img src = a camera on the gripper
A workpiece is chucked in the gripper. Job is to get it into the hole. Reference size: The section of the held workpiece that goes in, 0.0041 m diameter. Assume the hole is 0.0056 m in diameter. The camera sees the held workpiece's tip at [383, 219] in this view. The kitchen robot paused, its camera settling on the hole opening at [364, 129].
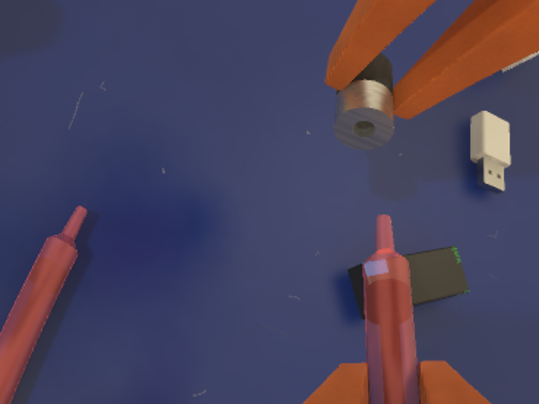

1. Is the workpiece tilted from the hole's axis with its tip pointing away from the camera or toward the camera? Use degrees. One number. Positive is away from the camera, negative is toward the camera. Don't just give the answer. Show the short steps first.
Tip at [383, 219]
30 mm back along its center line: [390, 343]
If it were straight, that would be at [386, 342]
The difference has a component of 1.2 px away from the camera
At about 2.36 px/mm, that's 1.2 / 2.36 = 0.5 mm
Its tail end leans asin(0.5 / 30) = 1° that way, so its tip points toward the camera
Final answer: -1
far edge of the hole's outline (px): [364, 137]
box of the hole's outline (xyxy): [352, 121, 375, 137]
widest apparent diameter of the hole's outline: 23 px
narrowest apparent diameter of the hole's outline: 16 px
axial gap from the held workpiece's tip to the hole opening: 28.1 mm
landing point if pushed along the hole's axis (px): [381, 128]
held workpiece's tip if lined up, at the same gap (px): [363, 219]
